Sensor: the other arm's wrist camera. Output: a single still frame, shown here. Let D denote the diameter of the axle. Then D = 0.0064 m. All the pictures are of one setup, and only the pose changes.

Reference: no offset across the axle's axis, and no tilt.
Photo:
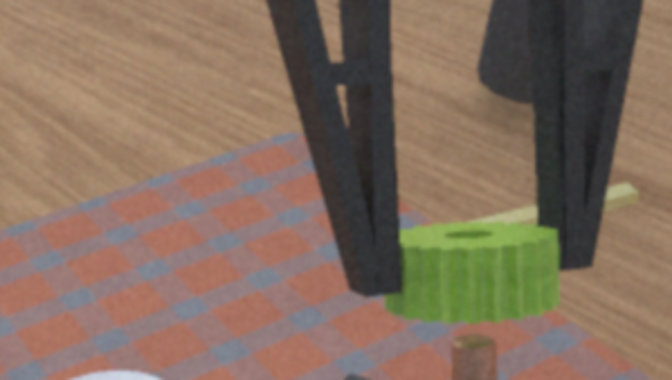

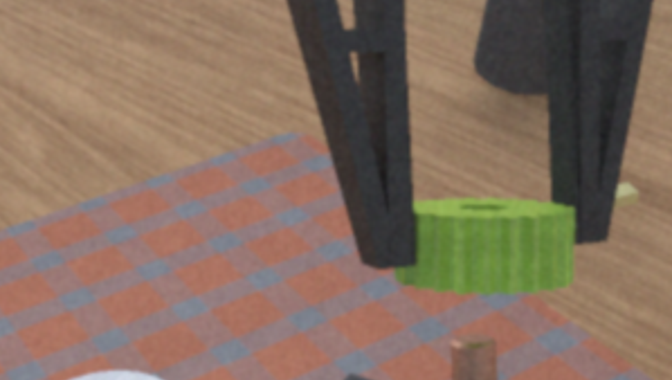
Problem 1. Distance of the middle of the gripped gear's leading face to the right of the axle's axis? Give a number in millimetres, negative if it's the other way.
+1.7

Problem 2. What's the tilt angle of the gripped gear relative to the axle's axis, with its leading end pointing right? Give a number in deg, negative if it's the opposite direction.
-3

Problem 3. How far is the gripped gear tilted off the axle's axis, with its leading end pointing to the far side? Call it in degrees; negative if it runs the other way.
-1

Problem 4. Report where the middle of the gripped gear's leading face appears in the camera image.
(483, 278)

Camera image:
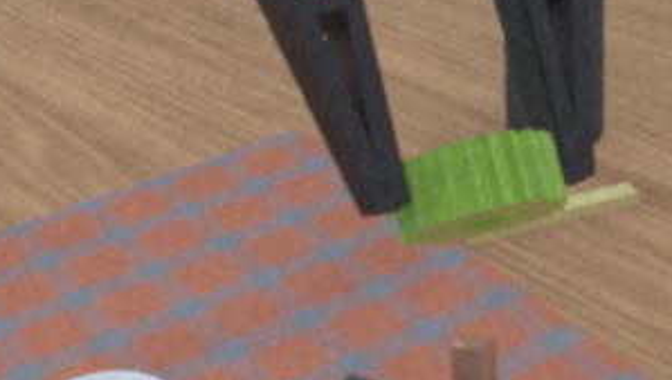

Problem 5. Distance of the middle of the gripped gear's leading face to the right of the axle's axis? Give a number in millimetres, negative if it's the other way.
+2.3

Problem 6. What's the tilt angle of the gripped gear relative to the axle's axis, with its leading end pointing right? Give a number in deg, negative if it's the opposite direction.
+12

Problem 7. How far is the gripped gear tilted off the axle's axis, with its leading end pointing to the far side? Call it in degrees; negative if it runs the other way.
-17

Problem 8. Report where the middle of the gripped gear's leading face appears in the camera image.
(485, 223)

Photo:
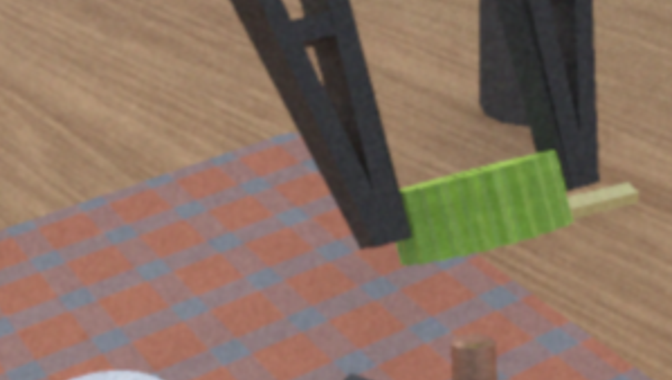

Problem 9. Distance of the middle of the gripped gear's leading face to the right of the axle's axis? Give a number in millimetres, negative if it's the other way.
+2.4

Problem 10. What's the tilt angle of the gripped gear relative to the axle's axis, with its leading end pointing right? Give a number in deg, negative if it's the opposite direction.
+12

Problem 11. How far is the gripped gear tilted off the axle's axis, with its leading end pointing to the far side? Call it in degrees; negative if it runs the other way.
-4

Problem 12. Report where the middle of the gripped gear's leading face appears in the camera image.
(486, 242)

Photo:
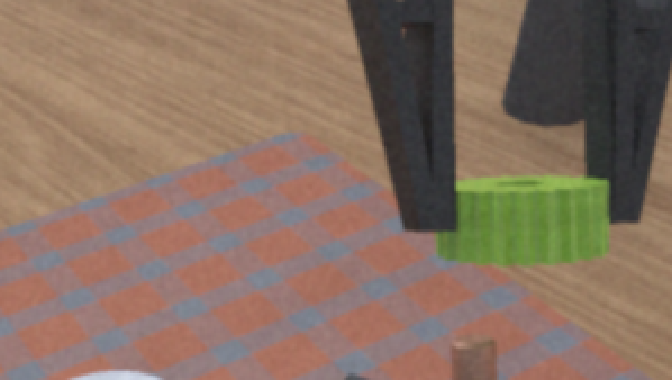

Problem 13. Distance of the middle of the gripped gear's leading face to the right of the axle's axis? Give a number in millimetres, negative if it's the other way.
+7.3

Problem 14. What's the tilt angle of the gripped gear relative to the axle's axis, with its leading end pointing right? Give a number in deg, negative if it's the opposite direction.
0

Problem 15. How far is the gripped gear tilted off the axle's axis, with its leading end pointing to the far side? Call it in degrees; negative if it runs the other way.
-1

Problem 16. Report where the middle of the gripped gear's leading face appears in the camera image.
(521, 252)
